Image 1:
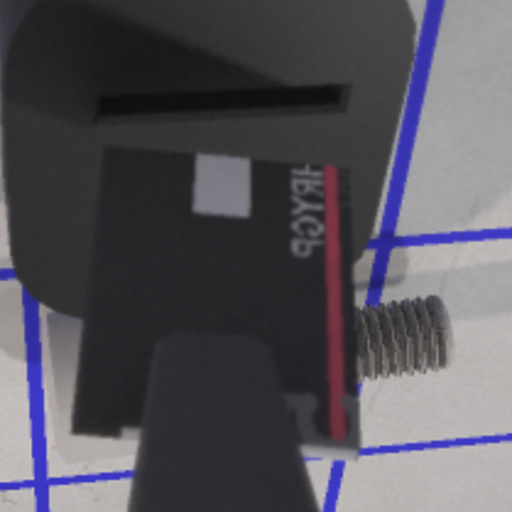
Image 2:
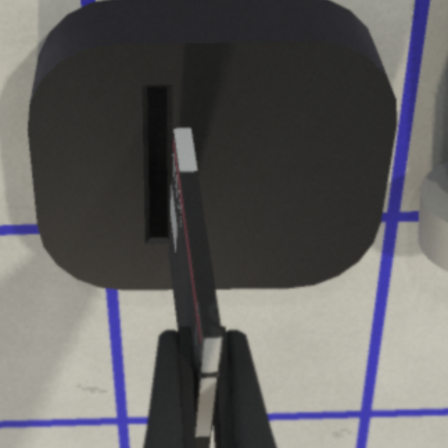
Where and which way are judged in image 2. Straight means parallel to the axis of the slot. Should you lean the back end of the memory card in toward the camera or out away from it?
toward
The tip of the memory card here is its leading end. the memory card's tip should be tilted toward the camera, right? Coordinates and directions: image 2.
no
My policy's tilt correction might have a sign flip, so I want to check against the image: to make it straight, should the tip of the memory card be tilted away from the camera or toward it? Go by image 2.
The tip should be tilted away from the camera.
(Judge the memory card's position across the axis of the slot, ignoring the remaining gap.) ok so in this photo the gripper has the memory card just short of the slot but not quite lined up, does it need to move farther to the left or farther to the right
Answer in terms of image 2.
farther to the left
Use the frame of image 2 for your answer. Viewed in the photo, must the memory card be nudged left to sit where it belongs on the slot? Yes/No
Yes
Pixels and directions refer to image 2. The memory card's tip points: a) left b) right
a
